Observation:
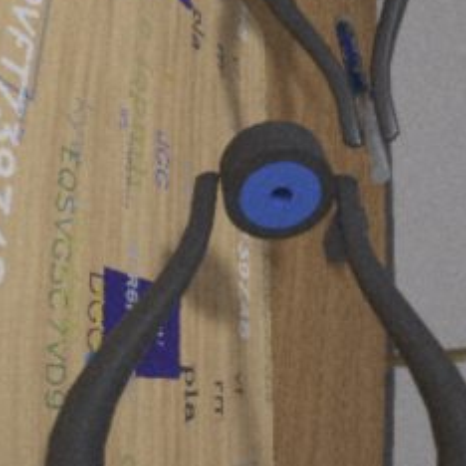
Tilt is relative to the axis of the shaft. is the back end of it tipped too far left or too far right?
right
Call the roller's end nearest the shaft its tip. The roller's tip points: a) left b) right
a
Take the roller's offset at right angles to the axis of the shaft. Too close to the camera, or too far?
Too close.
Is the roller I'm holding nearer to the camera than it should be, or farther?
It's nearer than it should be.
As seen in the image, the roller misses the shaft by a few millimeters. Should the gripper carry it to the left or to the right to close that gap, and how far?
To the right, 31.8 mm
